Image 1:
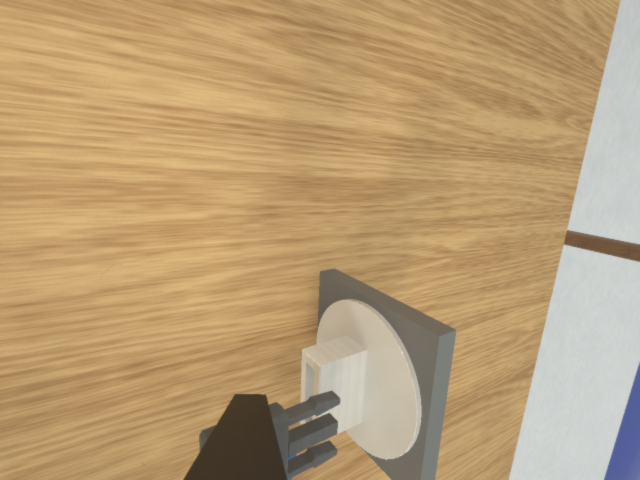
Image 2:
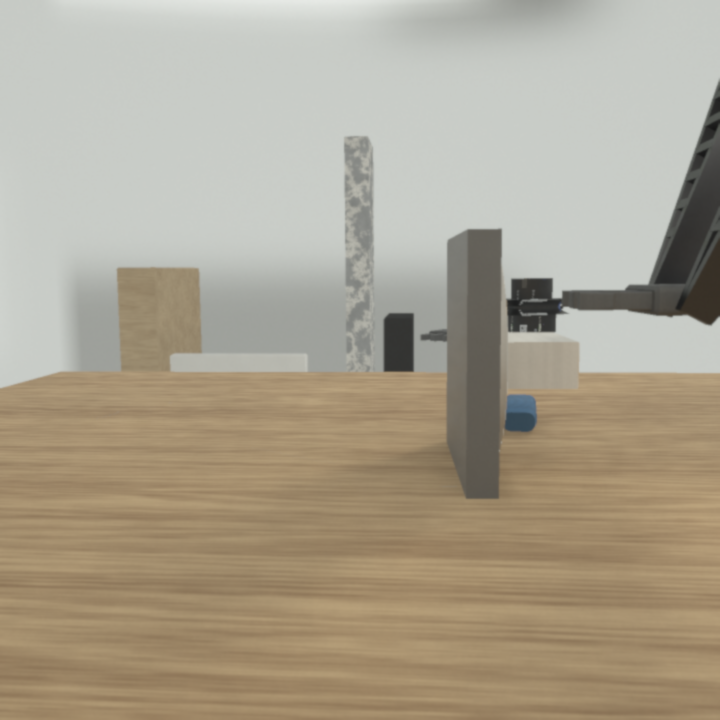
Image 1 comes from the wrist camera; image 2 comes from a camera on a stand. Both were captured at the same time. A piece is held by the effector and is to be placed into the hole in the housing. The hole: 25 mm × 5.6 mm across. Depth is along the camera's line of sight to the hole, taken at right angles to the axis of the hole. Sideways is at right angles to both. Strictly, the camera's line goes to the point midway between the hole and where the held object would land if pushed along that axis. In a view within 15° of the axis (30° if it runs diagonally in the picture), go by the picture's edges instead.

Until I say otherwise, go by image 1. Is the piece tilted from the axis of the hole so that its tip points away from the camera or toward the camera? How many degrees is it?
0°
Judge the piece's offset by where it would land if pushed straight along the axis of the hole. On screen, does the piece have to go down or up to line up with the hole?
Up
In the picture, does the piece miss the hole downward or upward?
It misses downward in the picture.
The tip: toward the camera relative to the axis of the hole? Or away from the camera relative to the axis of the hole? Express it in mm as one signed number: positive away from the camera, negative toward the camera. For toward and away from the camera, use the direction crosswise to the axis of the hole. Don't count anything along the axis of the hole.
-13
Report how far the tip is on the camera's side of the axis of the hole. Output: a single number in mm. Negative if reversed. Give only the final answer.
13
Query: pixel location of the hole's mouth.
[309, 396]
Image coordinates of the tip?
[334, 422]
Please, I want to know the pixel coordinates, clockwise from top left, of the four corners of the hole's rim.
[306, 362], [314, 369], [312, 430], [304, 420]
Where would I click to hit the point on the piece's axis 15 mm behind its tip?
[294, 441]
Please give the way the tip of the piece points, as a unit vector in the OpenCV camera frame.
[0.83, -0.11, 0.54]
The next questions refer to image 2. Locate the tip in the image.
[570, 299]
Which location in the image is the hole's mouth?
[565, 358]
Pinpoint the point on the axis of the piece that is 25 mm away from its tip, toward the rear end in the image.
[661, 299]
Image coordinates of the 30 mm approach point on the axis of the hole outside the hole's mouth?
[673, 358]
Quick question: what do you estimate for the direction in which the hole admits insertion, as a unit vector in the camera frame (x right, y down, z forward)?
[-1.00, 0.00, 0.04]
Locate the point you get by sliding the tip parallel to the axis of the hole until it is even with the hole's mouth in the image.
[568, 299]
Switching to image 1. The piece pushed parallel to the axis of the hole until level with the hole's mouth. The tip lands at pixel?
[335, 422]
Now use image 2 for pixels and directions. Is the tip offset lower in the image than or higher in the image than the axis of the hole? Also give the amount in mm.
Higher, 16 mm
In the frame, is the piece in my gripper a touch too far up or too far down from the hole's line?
up
